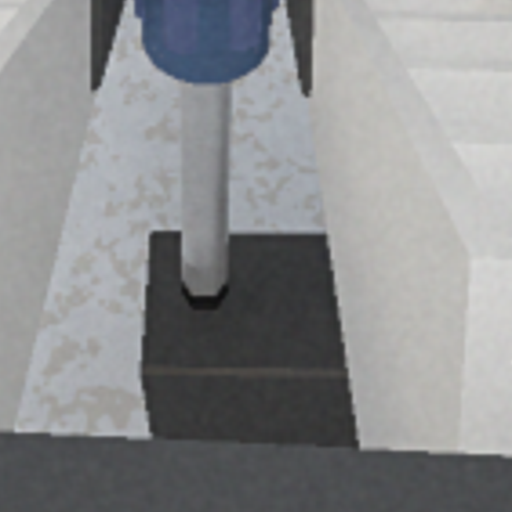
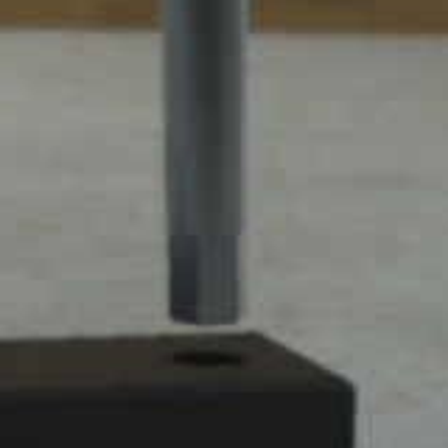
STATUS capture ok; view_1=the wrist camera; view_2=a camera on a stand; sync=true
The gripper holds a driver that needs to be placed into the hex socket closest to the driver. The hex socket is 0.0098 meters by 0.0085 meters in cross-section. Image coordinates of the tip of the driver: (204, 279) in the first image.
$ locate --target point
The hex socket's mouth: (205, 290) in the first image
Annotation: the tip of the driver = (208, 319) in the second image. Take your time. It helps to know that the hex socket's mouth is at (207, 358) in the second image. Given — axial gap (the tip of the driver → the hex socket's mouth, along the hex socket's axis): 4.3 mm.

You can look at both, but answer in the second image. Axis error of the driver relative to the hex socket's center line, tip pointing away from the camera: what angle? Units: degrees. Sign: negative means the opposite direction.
3
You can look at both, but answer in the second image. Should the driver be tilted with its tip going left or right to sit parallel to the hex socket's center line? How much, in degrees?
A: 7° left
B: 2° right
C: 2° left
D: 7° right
C
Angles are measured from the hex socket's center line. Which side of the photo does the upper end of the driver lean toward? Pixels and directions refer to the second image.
The left.
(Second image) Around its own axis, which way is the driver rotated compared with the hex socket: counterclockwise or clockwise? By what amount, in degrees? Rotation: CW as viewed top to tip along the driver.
0°
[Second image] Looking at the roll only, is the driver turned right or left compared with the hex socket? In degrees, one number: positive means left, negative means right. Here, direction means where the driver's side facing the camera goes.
0
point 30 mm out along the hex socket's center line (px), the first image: (196, 200)
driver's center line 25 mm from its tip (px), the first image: (204, 199)
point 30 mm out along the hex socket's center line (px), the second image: (215, 80)
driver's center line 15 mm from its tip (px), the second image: (206, 181)
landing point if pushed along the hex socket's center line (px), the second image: (207, 358)
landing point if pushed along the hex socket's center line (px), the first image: (205, 290)
